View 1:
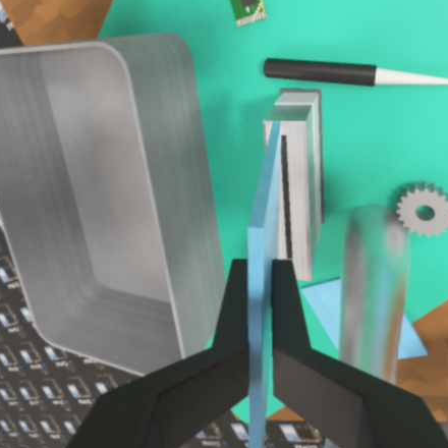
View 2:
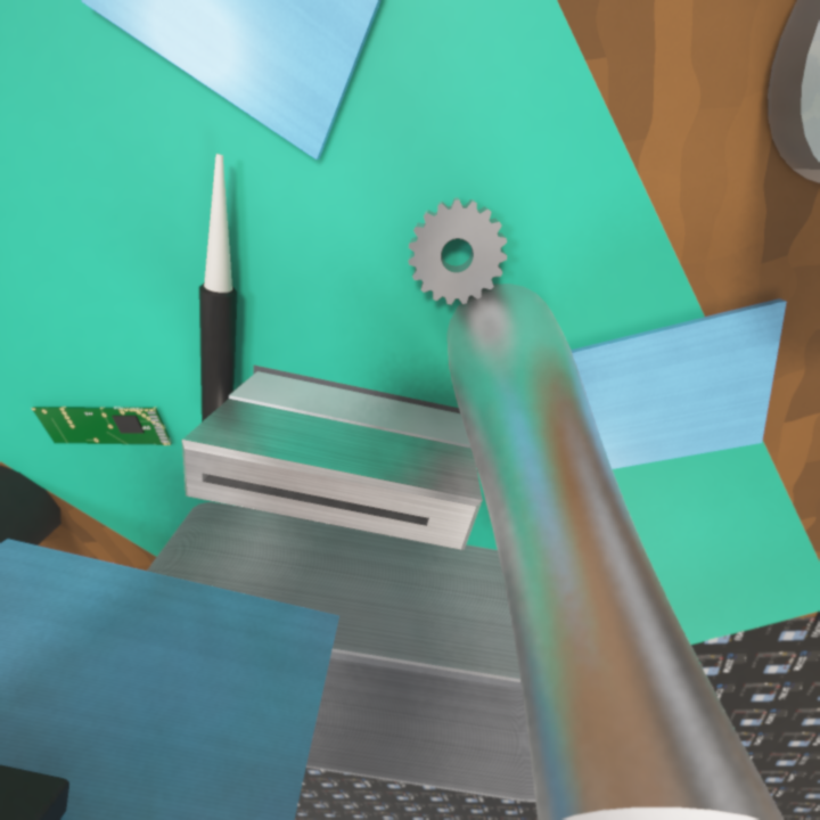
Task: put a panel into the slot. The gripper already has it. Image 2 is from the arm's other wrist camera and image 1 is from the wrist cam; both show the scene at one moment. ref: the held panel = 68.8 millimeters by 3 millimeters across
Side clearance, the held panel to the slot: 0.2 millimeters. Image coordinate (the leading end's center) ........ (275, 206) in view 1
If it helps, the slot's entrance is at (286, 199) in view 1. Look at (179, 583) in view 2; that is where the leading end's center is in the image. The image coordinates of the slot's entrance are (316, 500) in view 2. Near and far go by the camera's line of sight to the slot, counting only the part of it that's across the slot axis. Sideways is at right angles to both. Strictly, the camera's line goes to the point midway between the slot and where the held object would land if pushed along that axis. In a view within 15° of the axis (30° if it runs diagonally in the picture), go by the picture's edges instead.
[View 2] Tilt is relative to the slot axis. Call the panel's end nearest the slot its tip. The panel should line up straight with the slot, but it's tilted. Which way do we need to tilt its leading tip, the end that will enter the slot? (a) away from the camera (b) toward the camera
b
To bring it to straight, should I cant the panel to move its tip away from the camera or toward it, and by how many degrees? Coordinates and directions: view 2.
Tip toward the camera, 8°
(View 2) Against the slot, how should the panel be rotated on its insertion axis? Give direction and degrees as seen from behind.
Anticlockwise 4°
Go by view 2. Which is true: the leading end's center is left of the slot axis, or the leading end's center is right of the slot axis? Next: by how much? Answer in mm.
19.5 mm left
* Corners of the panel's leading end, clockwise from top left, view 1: (272, 121), (281, 121), (277, 279), (270, 279)
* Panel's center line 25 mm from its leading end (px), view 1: (269, 250)
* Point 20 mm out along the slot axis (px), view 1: (278, 223)
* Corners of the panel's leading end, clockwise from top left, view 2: (8, 538), (339, 615), (336, 625), (9, 550)
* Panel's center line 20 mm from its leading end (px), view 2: (108, 675)
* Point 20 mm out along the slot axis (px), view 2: (295, 550)
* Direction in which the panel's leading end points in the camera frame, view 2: [0.01, -0.32, 0.95]
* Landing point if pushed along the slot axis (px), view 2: (252, 478)
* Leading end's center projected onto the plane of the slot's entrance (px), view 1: (291, 164)
